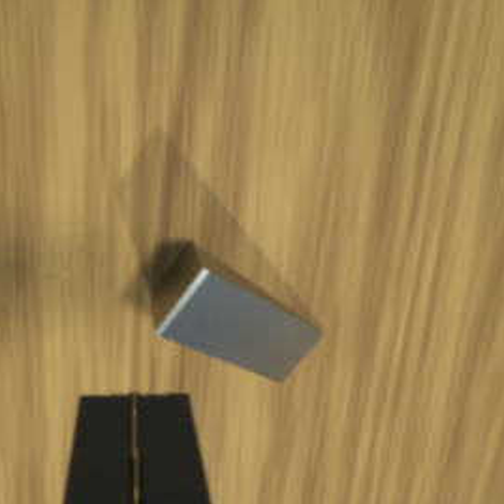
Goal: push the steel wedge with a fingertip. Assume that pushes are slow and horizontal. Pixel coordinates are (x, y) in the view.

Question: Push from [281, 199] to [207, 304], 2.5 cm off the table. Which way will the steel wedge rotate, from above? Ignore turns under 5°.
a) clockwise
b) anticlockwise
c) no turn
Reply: b
